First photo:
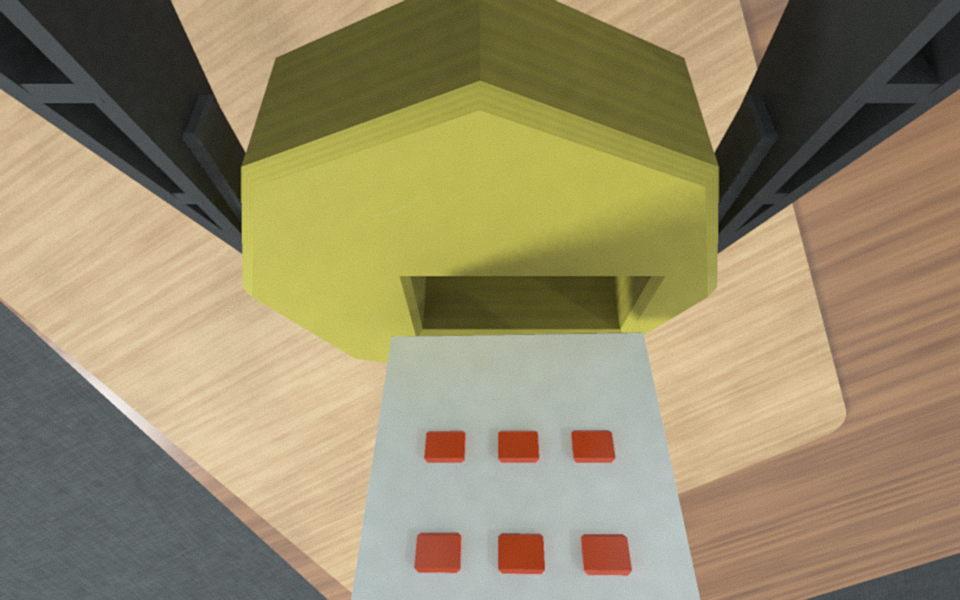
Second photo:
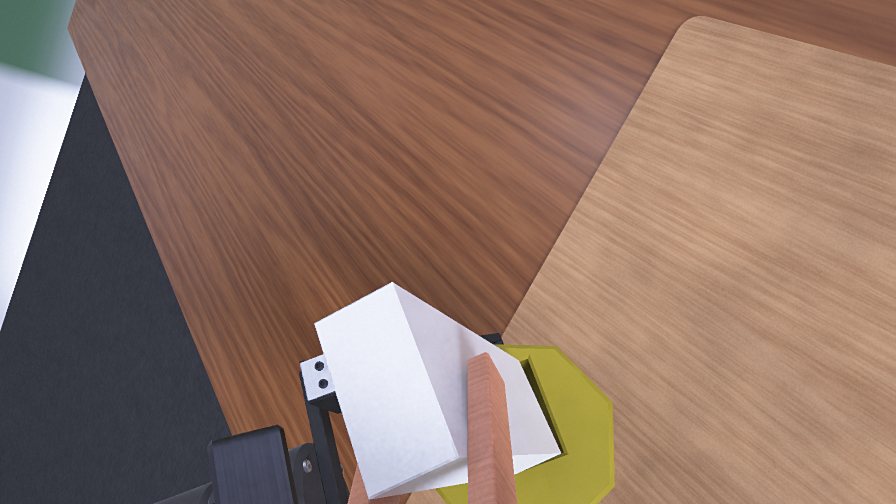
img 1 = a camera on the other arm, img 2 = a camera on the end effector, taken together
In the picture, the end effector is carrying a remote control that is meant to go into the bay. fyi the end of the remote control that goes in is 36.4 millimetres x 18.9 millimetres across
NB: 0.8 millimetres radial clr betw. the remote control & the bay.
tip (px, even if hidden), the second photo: (516, 416)
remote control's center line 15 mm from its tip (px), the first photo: (518, 457)
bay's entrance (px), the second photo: (520, 412)
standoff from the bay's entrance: 1.04 cm
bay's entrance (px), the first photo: (526, 310)
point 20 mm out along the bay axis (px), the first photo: (532, 426)
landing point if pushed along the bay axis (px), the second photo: (519, 419)

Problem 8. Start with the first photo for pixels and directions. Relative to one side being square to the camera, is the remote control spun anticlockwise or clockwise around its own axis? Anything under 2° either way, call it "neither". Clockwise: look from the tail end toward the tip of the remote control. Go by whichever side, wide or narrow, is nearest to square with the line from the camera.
neither

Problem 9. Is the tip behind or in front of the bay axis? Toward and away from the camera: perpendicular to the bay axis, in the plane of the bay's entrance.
in front

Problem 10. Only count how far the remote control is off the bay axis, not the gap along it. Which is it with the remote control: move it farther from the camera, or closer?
Move it farther from the camera, 1.4 mm.

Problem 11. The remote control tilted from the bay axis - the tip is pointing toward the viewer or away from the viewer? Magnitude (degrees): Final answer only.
8° away

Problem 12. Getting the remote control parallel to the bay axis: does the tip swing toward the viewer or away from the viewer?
toward
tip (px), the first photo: (515, 364)
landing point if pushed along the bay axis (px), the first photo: (513, 307)

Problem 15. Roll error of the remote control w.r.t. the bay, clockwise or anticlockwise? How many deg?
4° anticlockwise

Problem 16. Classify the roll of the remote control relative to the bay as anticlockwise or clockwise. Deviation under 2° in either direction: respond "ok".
anticlockwise
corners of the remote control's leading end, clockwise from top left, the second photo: (477, 382), (518, 362), (559, 452), (515, 473)

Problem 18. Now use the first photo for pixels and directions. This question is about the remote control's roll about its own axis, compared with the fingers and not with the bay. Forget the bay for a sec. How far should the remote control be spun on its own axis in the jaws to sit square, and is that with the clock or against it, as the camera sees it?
4 degrees with the clock

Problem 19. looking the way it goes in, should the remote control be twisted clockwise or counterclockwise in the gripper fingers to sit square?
clockwise
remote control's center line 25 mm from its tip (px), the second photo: (500, 412)
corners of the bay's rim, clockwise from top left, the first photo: (408, 280), (654, 280), (621, 335), (422, 335)

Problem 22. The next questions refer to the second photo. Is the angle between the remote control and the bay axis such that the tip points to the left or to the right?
right

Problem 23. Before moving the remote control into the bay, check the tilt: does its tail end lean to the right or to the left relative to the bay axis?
left

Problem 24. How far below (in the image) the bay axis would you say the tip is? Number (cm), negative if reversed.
0.26

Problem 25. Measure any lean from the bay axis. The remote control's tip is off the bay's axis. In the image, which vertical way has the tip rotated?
Up

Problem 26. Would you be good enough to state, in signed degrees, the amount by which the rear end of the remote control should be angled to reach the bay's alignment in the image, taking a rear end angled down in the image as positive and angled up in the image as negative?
-4°
